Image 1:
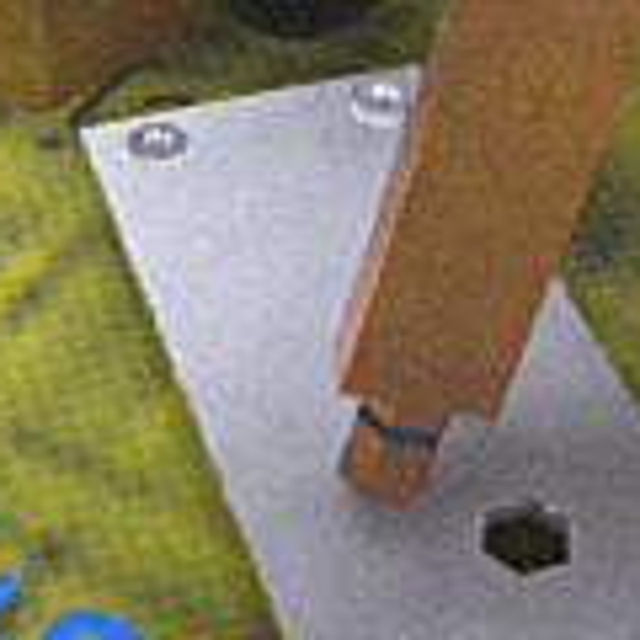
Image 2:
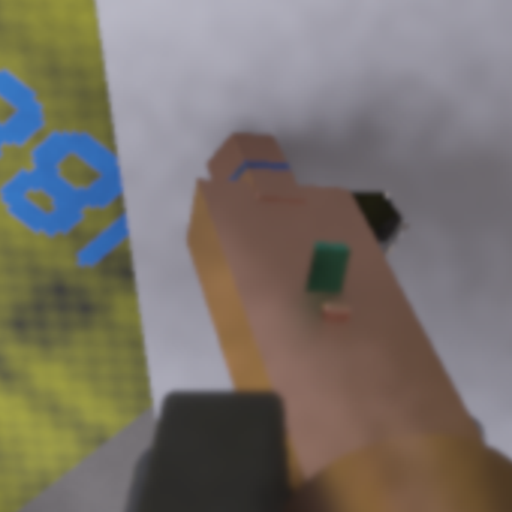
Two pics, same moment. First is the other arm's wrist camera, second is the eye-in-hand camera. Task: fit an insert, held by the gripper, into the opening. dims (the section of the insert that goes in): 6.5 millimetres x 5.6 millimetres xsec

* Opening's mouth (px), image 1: x=526, y=535
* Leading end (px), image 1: x=379, y=481
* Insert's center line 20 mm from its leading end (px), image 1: x=466, y=240
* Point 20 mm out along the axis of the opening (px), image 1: x=557, y=327
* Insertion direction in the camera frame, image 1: [-0.01, 0.63, 0.78]
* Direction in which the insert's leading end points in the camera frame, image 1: [-0.26, 0.75, 0.60]
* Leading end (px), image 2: x=246, y=164
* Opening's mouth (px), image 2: x=362, y=225
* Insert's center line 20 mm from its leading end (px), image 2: x=303, y=296
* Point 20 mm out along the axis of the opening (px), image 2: x=347, y=396
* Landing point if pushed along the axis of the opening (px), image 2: x=248, y=154
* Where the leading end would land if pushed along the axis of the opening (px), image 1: x=378, y=494
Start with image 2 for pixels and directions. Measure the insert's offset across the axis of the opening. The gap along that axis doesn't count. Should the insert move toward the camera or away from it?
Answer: away
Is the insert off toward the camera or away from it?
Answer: toward
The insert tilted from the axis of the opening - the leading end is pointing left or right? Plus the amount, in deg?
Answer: 16.3° left
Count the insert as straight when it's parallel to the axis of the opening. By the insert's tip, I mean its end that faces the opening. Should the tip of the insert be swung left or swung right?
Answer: It should be swung right.
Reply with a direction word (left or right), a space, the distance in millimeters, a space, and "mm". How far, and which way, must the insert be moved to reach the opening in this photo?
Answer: right 10 mm
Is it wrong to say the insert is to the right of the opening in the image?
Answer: Yes
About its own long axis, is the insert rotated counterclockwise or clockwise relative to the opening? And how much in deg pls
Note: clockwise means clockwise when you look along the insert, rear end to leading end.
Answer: 14.3° clockwise
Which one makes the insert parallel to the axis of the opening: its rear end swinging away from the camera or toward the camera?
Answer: Away
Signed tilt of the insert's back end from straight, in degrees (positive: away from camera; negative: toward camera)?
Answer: -9.8°
